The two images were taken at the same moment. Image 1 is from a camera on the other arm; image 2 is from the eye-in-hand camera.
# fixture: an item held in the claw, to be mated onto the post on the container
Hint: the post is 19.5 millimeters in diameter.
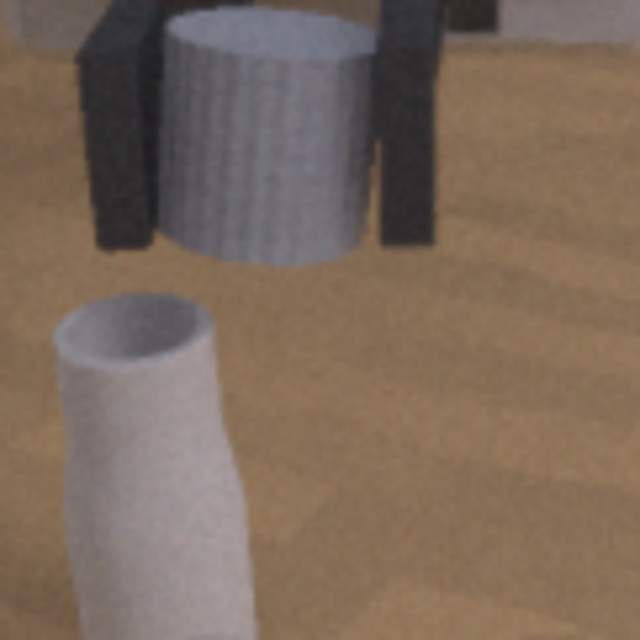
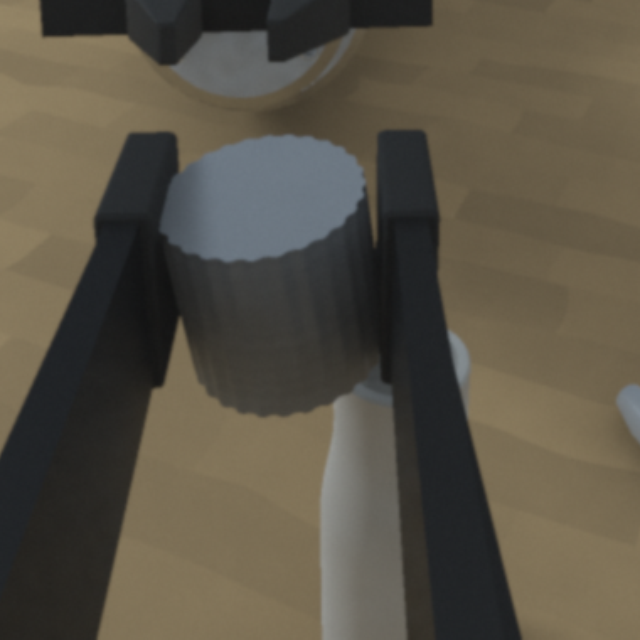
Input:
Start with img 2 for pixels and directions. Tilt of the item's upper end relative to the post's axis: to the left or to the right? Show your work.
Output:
Leading end at (290, 341)
20 mm back along its center line: (266, 219)
If it were straight, that would be at (286, 211)
The difference has a component of 19.8 px to the left
At about 8.13 px/mm, that's 19.8 / 8.13 = 2.4 mm
Its upper end leans asin(2.4 / 20) = 7° that way, so its leading end points to the right
Answer: Left

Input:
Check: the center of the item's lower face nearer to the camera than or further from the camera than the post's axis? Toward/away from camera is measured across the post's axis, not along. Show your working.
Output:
Img 2: leading end at (290, 341), post at (402, 357)
Img 1: leading end at (260, 226), post at (132, 327)
Let g be the gap along the axis, d the offset away from img 2's camera, and s the offset to the right in img 2
s ≈ -15.3 mm
In img 2 it looks 1.6 mm out along the axis: 0.77 g + 0.64 d + 0.04 s = 1.6
In img 1 it looks 10.2 mm out along the axis: 0.89 g - 0.44 d + 0.11 s = 10.2
Solving: g = 9.4 mm, d = -7.9 mm
Answer: Nearer

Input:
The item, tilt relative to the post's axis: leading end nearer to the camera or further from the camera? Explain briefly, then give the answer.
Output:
Leading end at (290, 341)
20 mm back along its center line: (266, 219)
If it were straight, that would be at (286, 211)
The difference has a component of 6.6 px nearer to the camera
At about 4.44 px/mm, that's 6.6 / 4.44 = 1.5 mm
Its upper end leans asin(1.5 / 20) = 4° that way, so its leading end points further from the camera
Answer: Further
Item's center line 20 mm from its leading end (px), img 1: (274, 64)
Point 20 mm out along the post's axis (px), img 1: (115, 171)
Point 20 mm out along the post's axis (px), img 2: (404, 238)
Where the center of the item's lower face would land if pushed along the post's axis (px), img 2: (291, 398)
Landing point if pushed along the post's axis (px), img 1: (264, 296)

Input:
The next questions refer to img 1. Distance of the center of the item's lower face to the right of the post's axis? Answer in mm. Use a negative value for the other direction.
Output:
16.4

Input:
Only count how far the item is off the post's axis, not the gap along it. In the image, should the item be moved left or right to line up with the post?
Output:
Left
